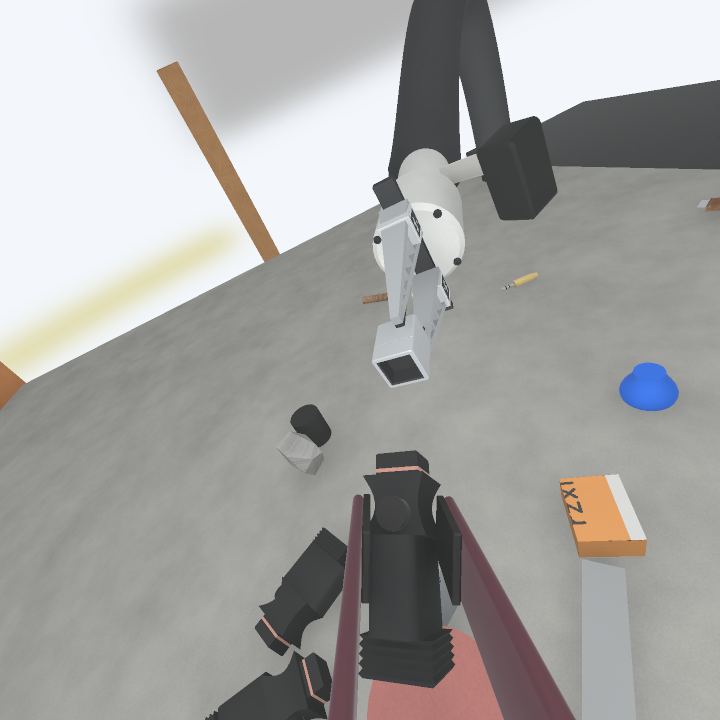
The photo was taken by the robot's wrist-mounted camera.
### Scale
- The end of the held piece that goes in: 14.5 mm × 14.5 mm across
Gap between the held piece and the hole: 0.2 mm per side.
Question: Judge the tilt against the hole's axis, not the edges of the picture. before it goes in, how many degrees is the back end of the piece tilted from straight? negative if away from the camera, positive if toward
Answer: -15°
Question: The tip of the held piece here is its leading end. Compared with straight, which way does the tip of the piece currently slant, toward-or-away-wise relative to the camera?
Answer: Toward the camera
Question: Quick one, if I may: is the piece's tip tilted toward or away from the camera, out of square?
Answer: Toward
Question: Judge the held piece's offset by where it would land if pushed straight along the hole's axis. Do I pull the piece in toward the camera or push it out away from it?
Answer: Push it out away from the camera, 4.4 mm.
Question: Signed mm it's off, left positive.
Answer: -4.0 mm
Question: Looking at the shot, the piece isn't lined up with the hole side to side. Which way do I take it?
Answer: Left
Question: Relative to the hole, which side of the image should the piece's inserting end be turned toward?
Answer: Right
